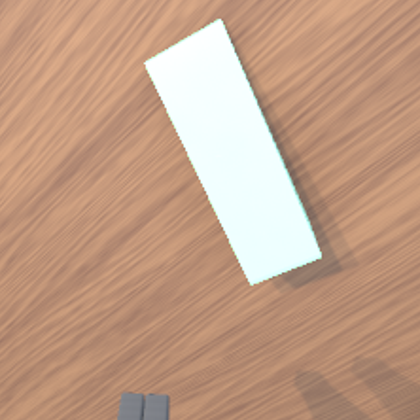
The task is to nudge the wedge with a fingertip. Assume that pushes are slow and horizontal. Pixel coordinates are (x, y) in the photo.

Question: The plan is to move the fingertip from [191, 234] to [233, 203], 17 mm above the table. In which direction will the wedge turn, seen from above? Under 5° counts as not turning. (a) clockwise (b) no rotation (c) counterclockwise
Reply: b
